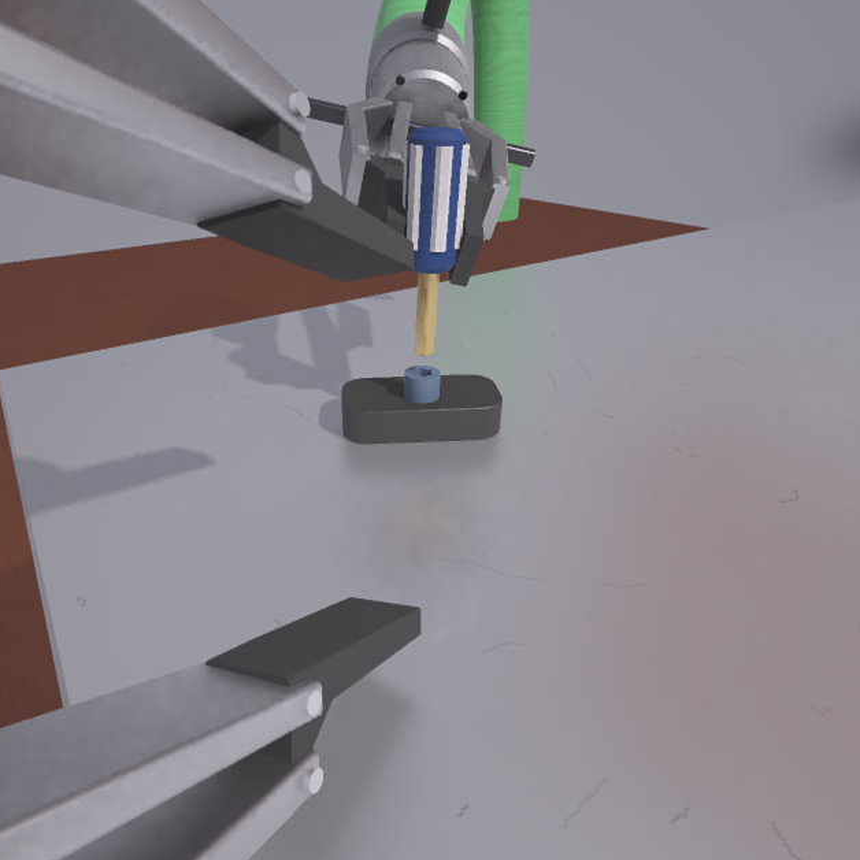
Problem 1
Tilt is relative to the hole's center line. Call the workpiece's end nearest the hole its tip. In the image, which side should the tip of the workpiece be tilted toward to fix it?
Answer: Right
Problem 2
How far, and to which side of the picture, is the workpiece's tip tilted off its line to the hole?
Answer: 2° to the left
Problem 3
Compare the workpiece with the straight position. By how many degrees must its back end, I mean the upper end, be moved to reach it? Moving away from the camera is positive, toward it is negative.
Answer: +2°
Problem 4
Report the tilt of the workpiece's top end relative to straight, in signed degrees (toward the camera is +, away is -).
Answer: +2°
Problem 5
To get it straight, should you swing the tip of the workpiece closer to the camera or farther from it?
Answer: closer
